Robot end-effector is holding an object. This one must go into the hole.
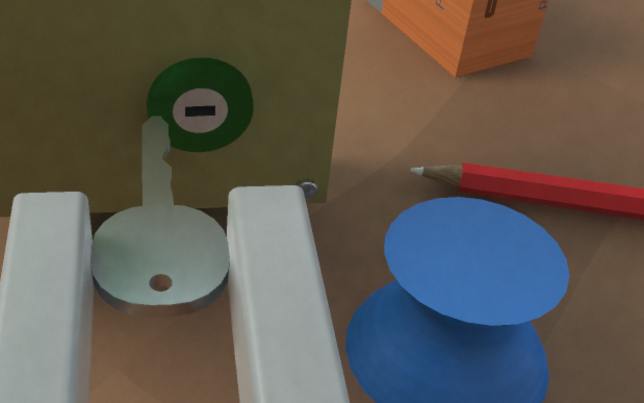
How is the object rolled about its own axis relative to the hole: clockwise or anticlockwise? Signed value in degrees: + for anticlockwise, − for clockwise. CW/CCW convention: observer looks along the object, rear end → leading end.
-1
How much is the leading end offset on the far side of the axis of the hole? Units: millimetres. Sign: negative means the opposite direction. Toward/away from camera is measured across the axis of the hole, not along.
-1.7
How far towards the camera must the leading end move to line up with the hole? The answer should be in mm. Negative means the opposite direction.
-1.7
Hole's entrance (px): (200, 111)
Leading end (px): (156, 120)
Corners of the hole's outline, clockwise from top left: (185, 106), (215, 105), (215, 115), (185, 116)
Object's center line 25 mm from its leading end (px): (158, 198)
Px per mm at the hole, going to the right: 4.6
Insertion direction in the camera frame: [-0.01, -0.68, 0.74]
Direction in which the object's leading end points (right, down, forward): [-0.01, -0.68, 0.74]
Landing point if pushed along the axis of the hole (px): (155, 107)
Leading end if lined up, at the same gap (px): (201, 123)
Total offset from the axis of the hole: 9.8 mm
